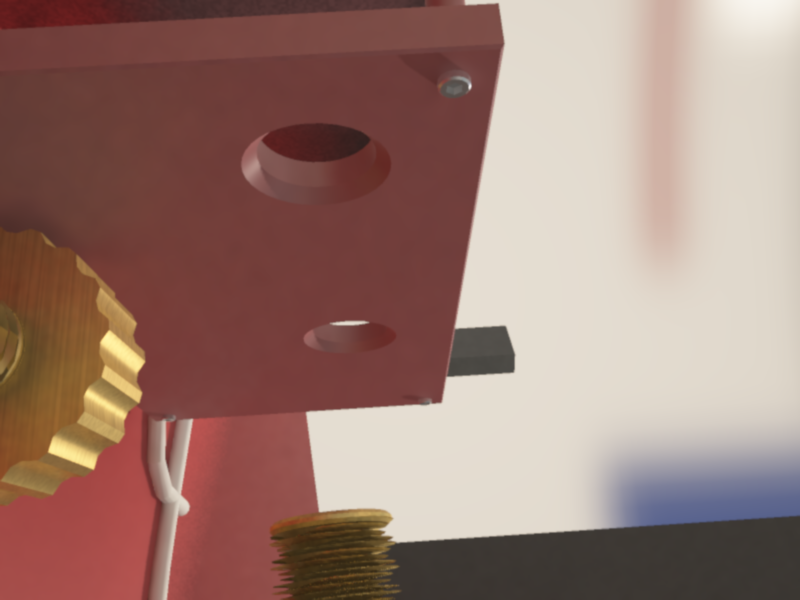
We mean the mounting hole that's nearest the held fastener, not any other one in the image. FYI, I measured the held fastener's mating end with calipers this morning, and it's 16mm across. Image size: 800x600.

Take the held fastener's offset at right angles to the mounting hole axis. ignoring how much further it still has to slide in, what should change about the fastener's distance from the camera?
make it closer
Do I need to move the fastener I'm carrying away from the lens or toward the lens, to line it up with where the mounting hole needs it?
I need to move it toward the lens.
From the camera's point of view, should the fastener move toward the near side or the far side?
Toward the near side.
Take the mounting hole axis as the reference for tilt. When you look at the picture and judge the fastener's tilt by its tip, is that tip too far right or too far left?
The tip is too far left.
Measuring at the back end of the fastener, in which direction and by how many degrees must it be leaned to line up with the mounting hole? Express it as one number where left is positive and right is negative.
+3°
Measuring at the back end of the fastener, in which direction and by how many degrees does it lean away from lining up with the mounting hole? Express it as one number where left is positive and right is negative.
-3°
